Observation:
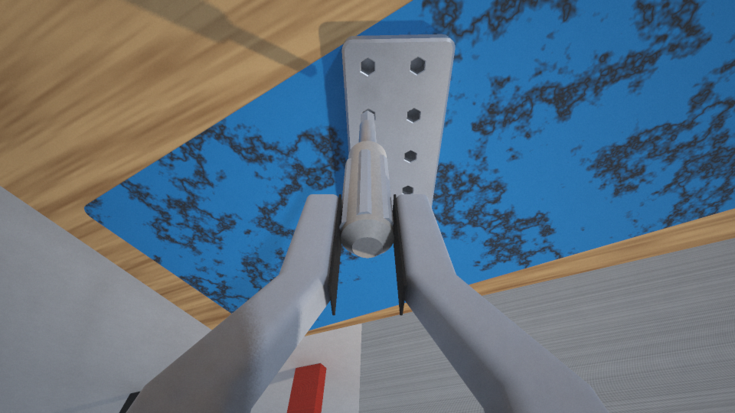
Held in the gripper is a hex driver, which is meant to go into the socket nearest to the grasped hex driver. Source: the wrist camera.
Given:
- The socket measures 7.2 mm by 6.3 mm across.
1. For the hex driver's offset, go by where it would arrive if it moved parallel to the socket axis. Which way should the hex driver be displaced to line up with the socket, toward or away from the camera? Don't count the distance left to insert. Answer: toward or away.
away
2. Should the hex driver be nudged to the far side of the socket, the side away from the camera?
Yes
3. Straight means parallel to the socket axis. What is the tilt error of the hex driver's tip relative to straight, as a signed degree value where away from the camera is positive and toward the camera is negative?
-2°
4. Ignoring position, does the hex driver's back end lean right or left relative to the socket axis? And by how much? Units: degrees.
Right, 1 deg
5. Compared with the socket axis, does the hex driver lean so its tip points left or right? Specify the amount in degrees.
Left, 1 deg
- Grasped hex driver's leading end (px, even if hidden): (367, 117)
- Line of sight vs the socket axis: 21 deg
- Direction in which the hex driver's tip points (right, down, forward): [0.00, -0.64, 0.77]
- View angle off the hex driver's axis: 23 deg
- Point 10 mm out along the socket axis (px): (368, 124)
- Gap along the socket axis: 14.1 mm
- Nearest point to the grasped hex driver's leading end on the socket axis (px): (368, 128)
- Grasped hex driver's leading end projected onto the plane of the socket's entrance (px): (367, 106)
